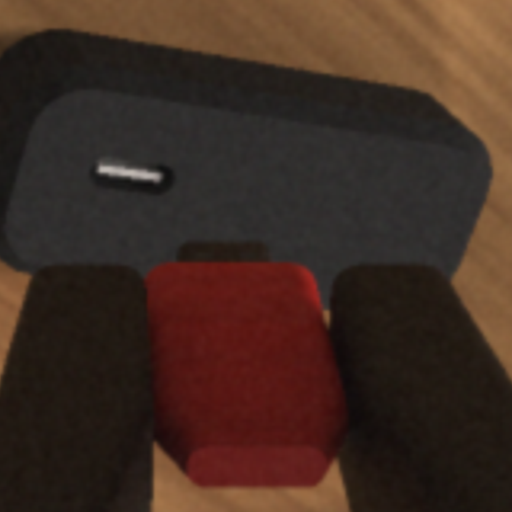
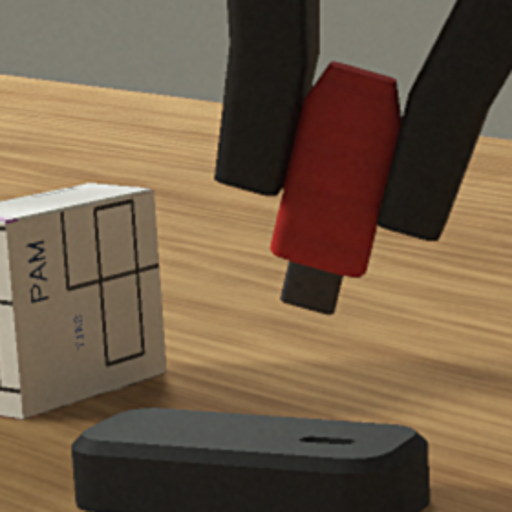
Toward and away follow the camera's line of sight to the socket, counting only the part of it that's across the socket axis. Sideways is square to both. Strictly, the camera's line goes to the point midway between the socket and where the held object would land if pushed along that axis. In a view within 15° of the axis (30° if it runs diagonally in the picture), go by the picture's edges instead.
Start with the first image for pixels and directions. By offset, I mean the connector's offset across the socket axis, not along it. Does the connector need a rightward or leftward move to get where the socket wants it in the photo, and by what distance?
Leftward, 2.6 mm
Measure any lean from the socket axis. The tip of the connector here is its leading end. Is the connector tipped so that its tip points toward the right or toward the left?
Its tip points toward the right.
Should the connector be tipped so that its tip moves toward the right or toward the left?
Its tip should move toward the left.
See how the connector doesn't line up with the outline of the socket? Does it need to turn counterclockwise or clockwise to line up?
clockwise
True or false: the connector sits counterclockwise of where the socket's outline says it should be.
True.
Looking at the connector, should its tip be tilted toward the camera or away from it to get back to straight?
toward
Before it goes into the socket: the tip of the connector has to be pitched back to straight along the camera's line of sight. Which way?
Toward the lens
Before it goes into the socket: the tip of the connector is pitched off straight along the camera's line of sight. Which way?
Away from the lens
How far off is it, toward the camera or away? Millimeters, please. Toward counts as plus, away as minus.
+1.2 mm
